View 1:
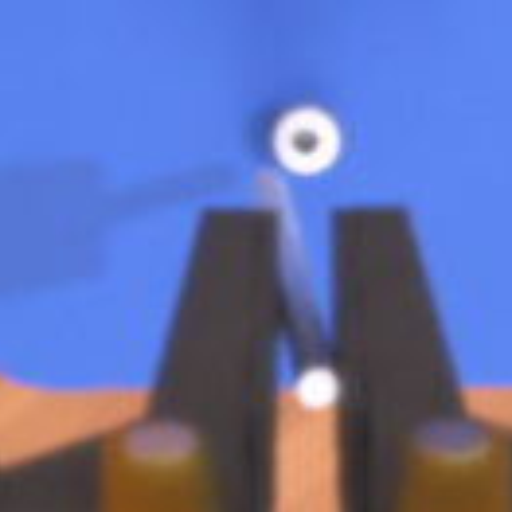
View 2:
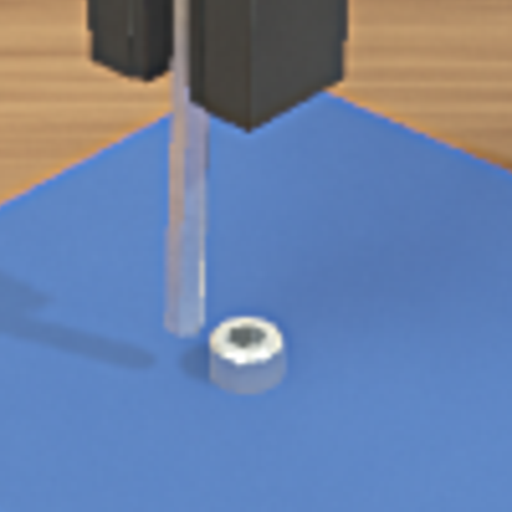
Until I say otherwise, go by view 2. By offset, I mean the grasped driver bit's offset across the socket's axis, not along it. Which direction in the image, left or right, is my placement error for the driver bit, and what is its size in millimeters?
Left, 5.8 mm

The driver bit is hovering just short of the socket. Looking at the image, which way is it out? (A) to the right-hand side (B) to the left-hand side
B

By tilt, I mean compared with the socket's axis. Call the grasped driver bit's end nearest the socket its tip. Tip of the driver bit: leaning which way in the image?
Left

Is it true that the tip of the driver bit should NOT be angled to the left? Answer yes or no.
yes

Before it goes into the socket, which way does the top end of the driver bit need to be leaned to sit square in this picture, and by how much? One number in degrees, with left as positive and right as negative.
3°

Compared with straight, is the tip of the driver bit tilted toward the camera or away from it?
The tip is tilted 6° away from the camera.

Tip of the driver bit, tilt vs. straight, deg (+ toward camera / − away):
-6°
